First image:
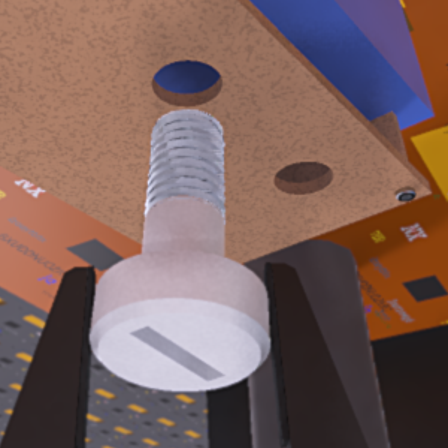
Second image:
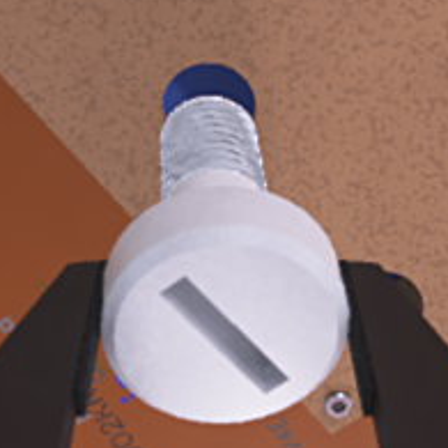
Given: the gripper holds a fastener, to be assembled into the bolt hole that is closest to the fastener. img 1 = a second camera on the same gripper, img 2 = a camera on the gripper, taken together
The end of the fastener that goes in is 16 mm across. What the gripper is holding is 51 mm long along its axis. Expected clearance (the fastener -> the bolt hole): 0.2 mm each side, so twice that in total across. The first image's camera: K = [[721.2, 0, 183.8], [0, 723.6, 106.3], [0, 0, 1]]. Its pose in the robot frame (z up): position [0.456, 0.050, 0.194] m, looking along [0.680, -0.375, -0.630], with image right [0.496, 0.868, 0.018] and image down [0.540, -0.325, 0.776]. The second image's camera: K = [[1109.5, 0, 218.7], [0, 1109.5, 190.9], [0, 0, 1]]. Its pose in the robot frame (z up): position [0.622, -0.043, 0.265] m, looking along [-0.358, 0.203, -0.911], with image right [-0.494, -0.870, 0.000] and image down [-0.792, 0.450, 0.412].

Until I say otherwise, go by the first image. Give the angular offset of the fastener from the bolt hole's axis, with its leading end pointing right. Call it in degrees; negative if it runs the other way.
3
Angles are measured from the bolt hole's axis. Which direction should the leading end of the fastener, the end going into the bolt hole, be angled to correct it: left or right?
left
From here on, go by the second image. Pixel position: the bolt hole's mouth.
(208, 108)
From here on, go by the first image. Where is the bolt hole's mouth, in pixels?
(187, 84)
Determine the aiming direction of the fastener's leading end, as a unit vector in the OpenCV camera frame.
[0.03, -0.70, 0.72]
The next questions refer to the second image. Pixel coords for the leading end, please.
(208, 138)
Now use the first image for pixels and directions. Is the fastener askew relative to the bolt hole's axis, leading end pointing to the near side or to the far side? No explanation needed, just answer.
Far side
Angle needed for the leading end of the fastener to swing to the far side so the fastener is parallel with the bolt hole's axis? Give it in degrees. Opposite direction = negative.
-7
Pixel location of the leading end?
(188, 132)
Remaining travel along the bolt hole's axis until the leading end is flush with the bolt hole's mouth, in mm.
14 mm
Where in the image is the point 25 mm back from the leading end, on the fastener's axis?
(184, 227)
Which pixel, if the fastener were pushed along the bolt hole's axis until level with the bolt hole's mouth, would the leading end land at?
(186, 84)
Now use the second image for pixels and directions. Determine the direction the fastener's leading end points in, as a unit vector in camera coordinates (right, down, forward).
[-0.05, -0.51, 0.86]
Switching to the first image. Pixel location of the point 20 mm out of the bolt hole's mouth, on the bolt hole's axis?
(189, 155)
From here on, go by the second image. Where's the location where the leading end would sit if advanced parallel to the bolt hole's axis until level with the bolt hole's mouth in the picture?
(209, 108)
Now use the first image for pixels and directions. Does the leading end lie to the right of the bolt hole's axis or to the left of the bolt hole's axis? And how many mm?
0 mm
